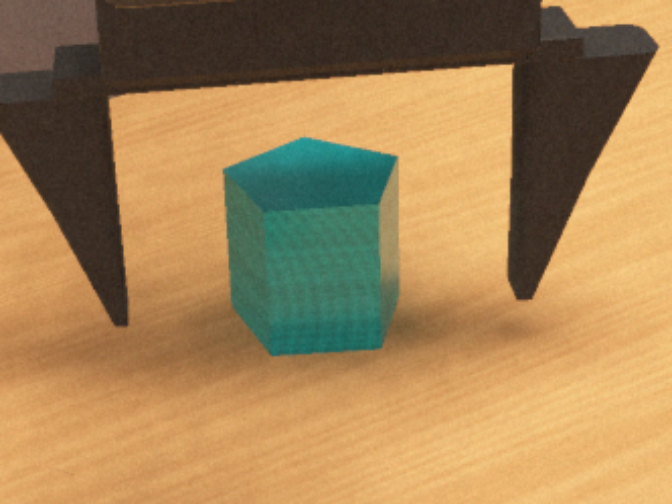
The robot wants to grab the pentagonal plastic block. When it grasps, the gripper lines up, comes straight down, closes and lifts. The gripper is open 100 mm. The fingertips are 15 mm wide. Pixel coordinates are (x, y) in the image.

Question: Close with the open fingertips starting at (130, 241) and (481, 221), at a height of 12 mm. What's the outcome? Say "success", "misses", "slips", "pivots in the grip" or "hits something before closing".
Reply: slips
